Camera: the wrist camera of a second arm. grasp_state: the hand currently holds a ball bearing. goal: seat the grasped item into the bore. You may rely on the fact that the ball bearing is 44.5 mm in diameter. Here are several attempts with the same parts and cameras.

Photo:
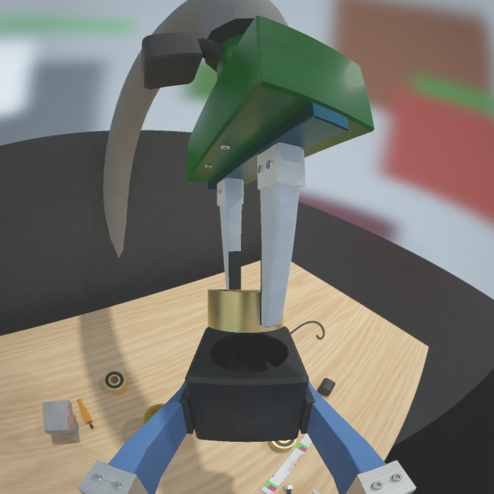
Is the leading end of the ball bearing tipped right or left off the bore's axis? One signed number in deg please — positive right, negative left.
-1
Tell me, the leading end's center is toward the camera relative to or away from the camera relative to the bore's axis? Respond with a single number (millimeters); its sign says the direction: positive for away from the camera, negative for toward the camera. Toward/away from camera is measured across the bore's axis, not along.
5
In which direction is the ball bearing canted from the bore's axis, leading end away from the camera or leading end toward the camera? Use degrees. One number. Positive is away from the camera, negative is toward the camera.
-14
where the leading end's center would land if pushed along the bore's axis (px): (245, 345)

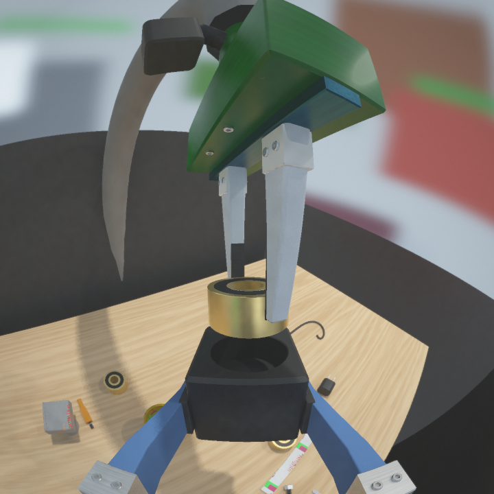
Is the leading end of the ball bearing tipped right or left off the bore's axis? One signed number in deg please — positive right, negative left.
0
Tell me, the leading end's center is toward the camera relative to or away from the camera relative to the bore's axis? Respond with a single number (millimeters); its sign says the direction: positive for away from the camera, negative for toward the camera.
0
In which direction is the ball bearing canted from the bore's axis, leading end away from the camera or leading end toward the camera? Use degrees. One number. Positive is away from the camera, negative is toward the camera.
0
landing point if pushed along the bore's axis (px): (248, 349)

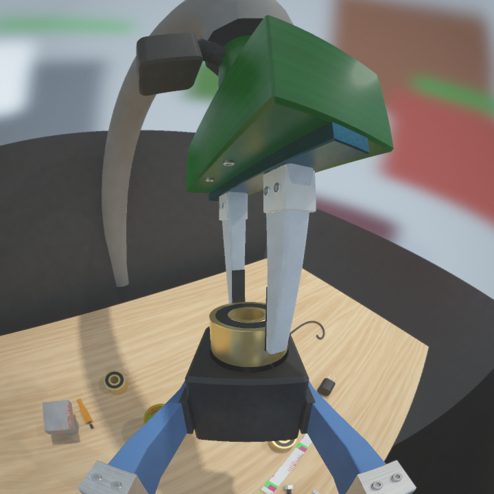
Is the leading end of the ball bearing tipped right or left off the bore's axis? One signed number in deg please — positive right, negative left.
0
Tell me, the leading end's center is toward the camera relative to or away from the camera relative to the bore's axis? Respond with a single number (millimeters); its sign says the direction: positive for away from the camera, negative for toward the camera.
0
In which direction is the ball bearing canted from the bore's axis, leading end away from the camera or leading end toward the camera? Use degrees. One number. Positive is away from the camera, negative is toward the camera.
0
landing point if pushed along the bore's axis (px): (249, 349)
